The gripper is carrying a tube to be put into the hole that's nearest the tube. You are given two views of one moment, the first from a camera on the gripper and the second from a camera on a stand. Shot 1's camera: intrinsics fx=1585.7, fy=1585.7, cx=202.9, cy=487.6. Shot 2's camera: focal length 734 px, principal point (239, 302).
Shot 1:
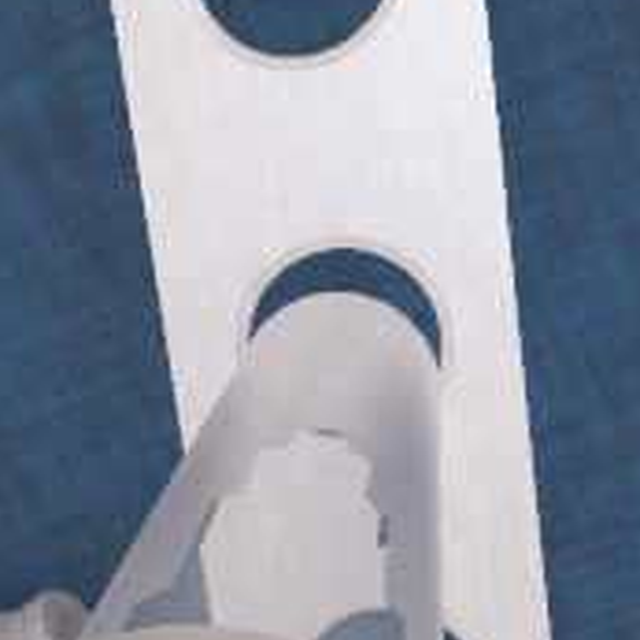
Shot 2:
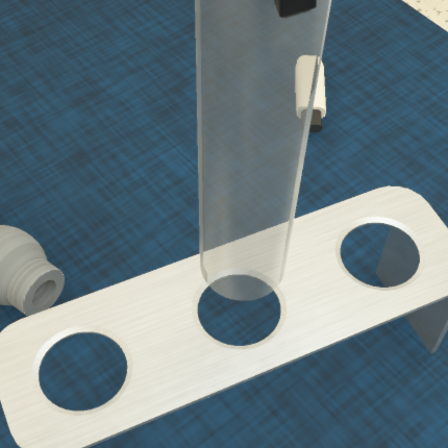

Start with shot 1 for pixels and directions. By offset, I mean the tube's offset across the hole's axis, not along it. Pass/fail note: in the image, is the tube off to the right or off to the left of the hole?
Off to the right
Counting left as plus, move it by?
2.4 mm
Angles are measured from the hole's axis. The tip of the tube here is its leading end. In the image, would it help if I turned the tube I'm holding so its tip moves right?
Yes
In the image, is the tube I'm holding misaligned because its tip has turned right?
No
